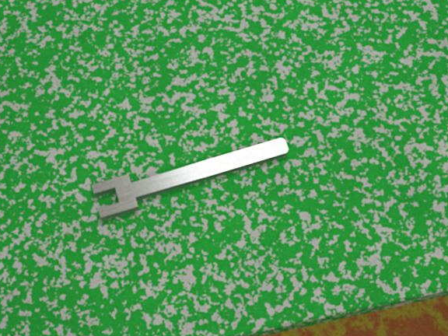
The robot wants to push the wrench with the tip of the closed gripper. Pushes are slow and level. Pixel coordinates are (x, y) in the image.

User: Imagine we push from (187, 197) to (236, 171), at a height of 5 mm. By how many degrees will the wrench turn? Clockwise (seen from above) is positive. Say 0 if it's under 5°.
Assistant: 0
